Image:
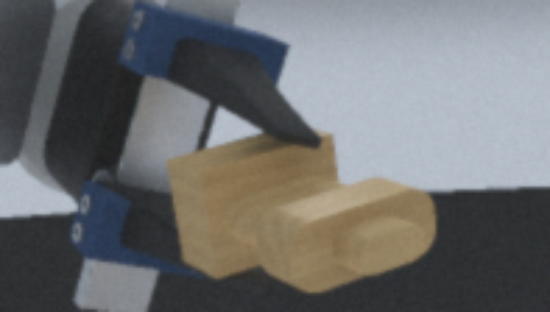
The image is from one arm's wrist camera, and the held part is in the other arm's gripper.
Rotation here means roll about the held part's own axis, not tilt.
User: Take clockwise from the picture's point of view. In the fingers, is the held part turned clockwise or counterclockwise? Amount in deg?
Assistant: Counterclockwise, 25 degrees

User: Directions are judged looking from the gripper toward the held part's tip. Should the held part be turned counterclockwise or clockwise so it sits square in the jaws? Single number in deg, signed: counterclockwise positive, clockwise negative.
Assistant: 25

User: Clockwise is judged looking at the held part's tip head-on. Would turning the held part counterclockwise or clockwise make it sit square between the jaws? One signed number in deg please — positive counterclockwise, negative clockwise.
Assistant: -25

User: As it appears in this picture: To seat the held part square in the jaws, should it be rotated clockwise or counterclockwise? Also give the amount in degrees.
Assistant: Clockwise, 25 degrees
